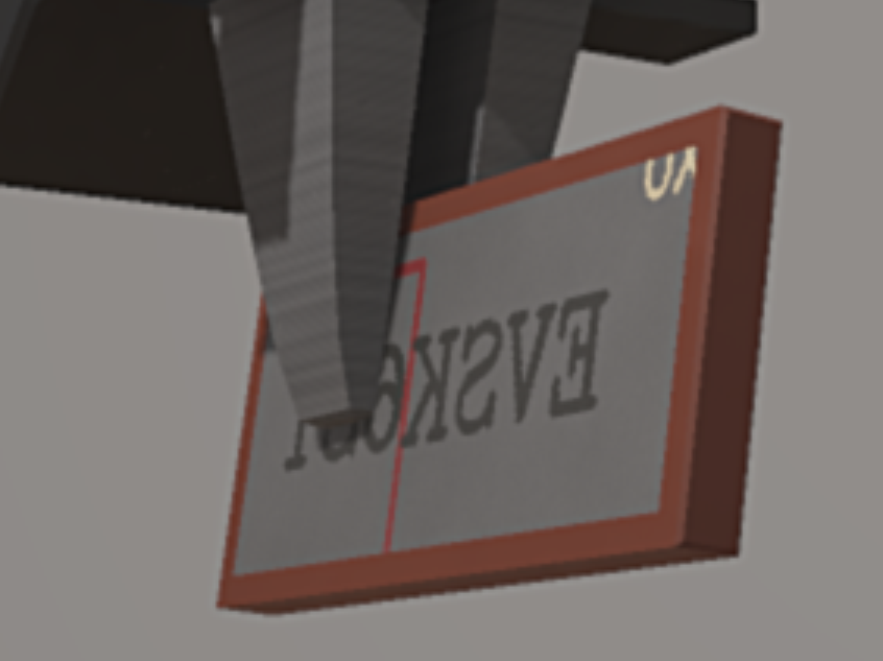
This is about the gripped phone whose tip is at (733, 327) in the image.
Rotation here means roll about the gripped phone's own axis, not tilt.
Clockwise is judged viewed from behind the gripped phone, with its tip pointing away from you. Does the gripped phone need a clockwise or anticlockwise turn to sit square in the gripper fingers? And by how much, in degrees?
Clockwise, 5.4°
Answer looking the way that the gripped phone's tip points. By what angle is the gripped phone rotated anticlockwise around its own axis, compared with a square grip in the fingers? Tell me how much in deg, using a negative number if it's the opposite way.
5.4
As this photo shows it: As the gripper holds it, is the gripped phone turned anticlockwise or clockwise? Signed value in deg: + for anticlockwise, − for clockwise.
-5.4
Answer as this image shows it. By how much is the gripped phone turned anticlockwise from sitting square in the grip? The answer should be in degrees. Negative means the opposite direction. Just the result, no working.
-5.4
